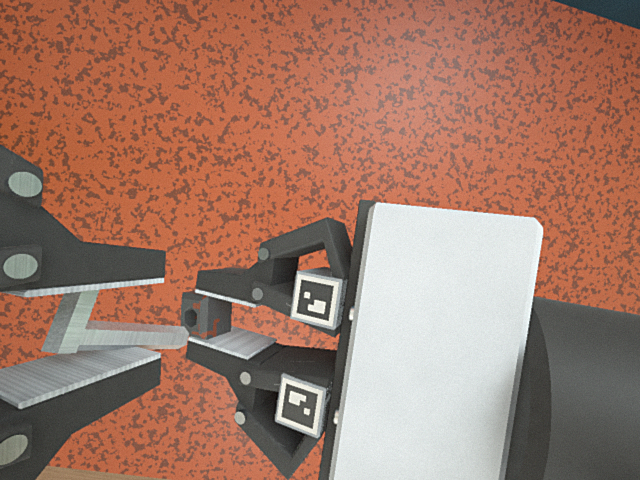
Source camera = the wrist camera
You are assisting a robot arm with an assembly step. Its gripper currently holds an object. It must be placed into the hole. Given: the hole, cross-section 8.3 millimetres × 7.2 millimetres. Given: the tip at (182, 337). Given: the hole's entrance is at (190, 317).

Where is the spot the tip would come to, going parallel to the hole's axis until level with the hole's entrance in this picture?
(208, 329)

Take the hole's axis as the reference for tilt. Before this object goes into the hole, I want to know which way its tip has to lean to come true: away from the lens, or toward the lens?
Toward the lens

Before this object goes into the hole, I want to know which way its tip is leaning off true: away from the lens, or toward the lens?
Away from the lens

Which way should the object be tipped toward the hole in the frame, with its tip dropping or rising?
rising

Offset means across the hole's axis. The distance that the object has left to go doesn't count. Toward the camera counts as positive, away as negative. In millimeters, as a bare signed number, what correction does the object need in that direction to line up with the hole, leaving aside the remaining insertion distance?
-9

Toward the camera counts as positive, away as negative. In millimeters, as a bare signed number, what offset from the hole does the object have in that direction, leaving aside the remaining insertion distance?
9

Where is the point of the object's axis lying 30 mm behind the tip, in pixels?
(91, 335)

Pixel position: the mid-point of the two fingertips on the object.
(136, 312)

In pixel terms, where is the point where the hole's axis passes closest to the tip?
(163, 324)
